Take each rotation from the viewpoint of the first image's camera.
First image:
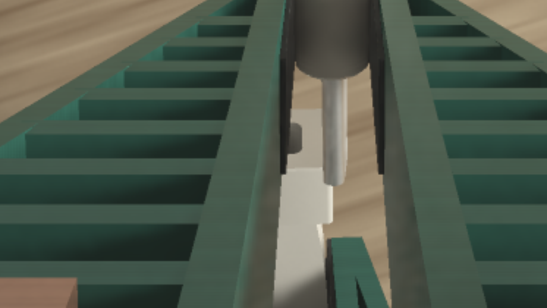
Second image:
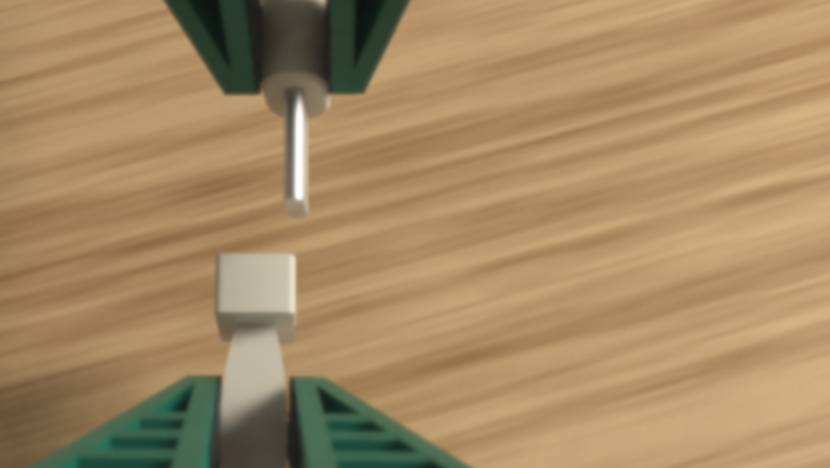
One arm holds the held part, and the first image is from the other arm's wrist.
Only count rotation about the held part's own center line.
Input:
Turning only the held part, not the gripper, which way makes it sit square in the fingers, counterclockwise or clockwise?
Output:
Counterclockwise
